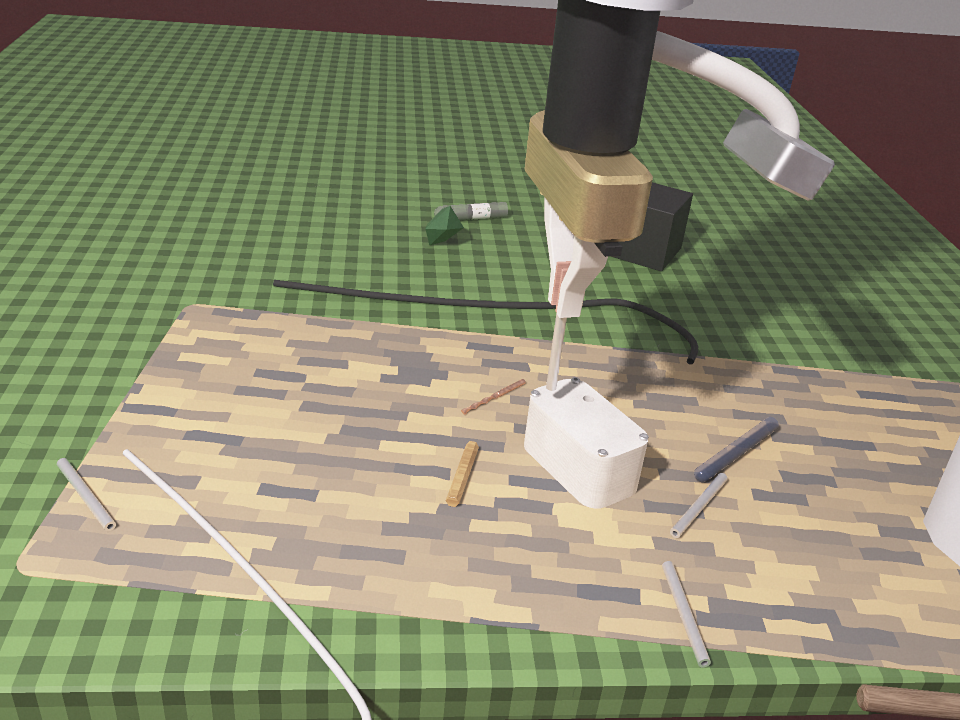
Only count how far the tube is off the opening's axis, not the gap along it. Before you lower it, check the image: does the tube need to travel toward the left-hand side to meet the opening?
No

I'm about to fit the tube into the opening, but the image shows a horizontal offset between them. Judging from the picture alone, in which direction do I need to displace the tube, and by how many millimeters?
Right, 24.3 mm.

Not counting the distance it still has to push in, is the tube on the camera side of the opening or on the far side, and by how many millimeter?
On the camera side, 11.0 mm.

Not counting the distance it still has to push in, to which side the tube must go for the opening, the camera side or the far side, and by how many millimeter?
To the far side, 11.0 mm.
